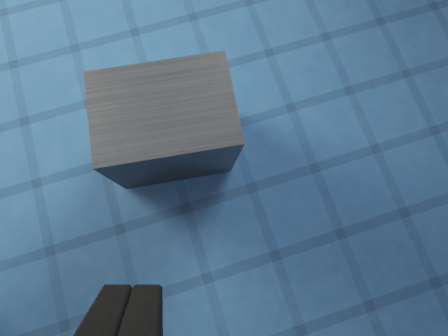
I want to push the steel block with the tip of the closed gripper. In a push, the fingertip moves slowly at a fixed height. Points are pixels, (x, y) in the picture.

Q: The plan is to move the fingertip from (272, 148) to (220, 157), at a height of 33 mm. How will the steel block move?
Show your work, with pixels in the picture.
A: In the picture, it goes mostly left.
The center of mass is at (168, 129).
The push's line passes below the center of mass.
Pushing left, below the center of mass, turns it clockwise.
Answer: It slides, and turns clockwise by about 25° (seen from above).
